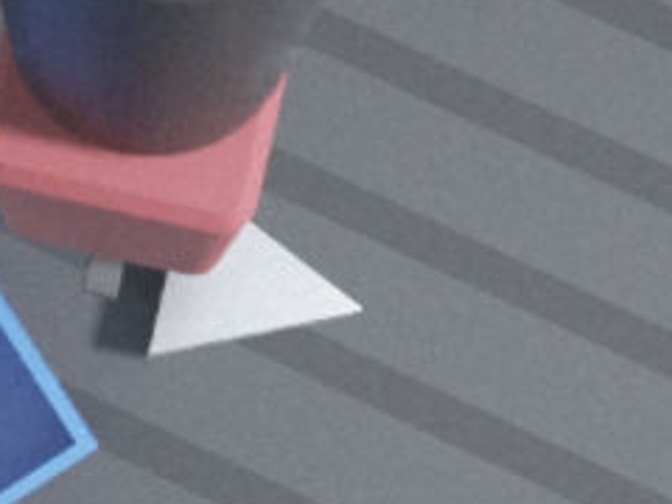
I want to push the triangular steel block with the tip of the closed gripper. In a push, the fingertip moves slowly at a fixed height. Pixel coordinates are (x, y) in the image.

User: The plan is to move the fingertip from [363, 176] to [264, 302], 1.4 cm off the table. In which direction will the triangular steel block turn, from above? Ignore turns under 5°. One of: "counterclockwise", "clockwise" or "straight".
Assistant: clockwise
